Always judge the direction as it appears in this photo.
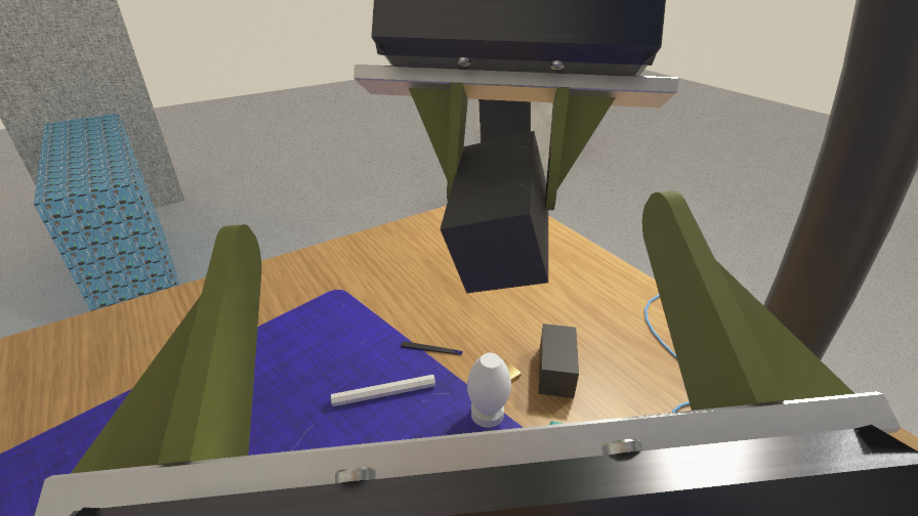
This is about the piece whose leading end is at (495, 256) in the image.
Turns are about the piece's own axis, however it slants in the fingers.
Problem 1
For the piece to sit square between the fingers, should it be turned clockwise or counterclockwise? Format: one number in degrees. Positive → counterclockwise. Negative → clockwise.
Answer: -17.2
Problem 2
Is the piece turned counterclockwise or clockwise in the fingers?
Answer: counterclockwise
